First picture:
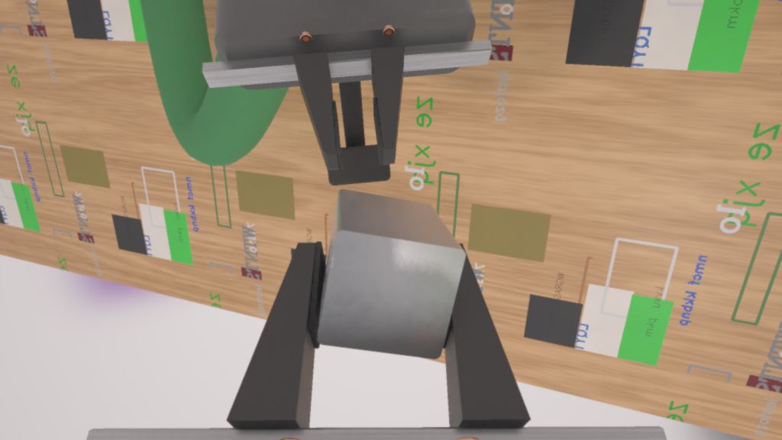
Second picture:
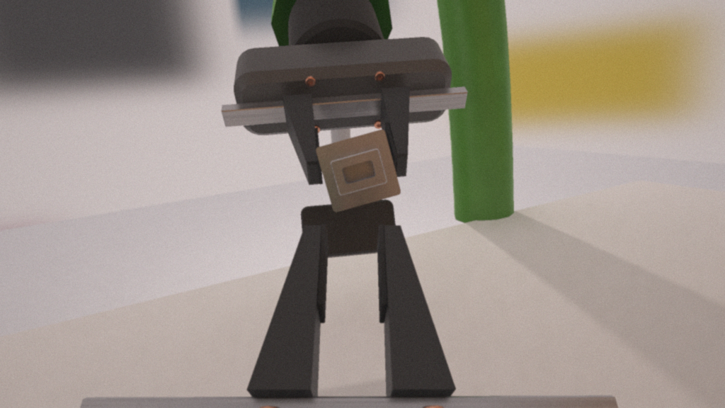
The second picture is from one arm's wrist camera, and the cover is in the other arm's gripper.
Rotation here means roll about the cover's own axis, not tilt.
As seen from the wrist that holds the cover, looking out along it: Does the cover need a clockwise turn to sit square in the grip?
No
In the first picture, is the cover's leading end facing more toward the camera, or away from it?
Away
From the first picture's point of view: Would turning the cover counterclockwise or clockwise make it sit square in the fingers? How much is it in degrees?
10.7 degrees counterclockwise
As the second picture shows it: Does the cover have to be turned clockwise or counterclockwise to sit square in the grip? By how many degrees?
10.7 degrees clockwise
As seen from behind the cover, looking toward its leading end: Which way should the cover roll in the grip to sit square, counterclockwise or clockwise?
Counterclockwise
